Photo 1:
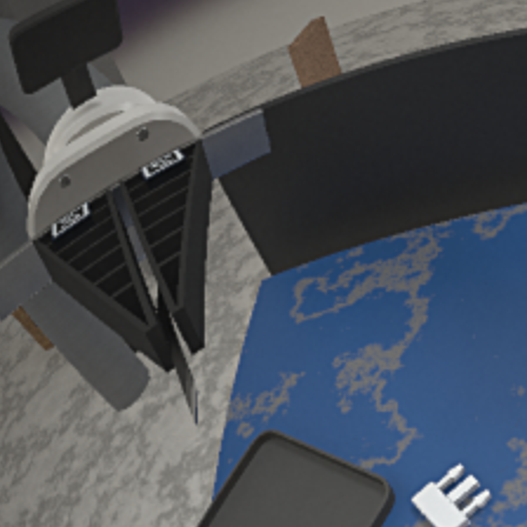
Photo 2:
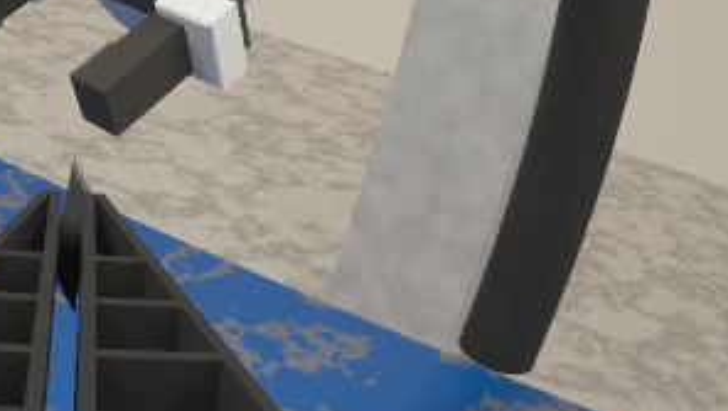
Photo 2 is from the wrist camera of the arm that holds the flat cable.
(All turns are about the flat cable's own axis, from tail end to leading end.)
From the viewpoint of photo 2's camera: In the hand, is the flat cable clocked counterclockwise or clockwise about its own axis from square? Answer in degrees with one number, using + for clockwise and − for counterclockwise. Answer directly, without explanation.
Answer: -29
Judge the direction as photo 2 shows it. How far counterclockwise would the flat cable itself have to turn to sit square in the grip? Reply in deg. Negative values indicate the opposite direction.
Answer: -29
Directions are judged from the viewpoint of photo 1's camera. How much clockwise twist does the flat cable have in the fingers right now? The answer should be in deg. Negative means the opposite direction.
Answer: 29
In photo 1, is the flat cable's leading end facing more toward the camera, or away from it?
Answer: toward
